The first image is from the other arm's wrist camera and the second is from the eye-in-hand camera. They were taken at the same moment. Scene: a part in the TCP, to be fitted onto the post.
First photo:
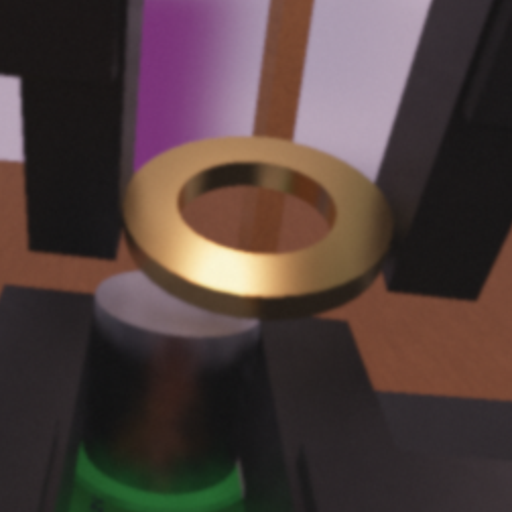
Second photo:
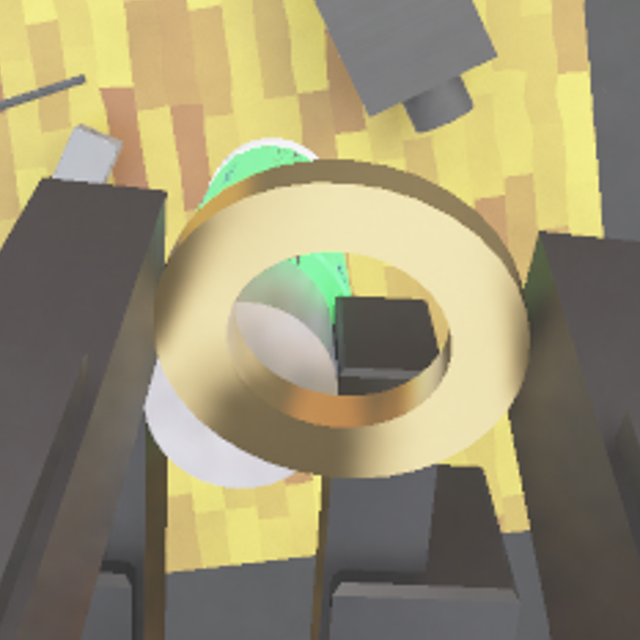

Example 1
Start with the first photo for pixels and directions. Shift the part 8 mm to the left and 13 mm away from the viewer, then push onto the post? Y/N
No. That move goes the wrong way. Tilt the part's back end 3° to the right and 22° away from the viewer, pivoting on its leading end. Move the part 8 mm to the left and 13 mm toward the viewer. Then push it straight on.
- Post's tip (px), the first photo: (179, 299)
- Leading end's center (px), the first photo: (253, 229)
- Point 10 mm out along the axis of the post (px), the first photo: (188, 224)
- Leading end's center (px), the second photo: (341, 314)
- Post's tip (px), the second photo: (241, 396)
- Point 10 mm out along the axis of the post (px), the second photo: (234, 436)
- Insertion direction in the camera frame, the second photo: [-0.03, -0.13, 0.99]
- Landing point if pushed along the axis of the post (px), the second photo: (339, 294)
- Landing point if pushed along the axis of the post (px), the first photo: (245, 275)
